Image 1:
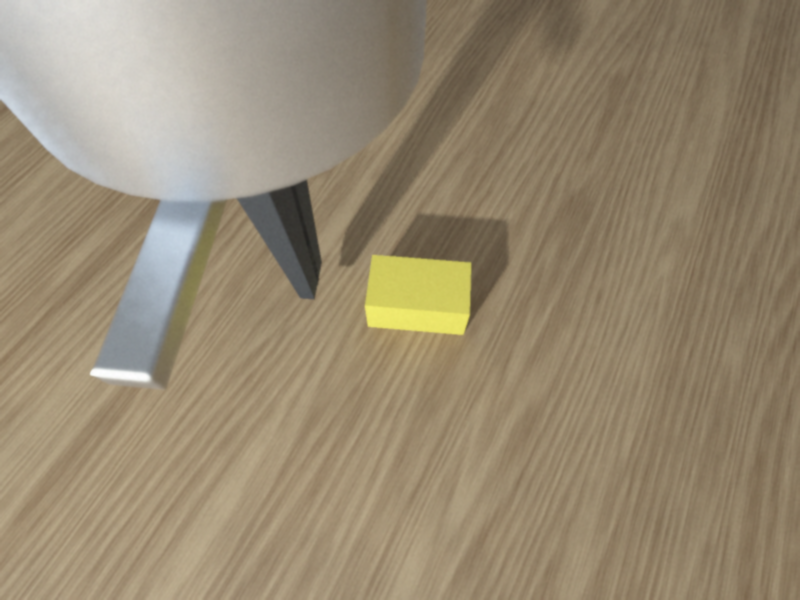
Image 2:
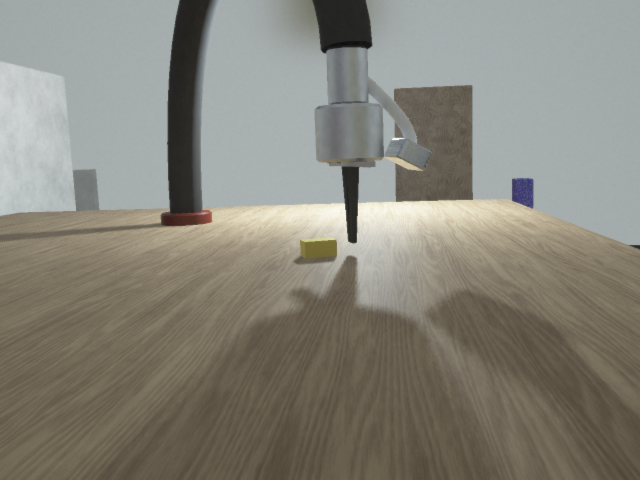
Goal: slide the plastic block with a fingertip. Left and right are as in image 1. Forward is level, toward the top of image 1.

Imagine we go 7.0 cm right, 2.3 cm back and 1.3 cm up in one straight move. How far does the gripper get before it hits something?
About 2.1 cm
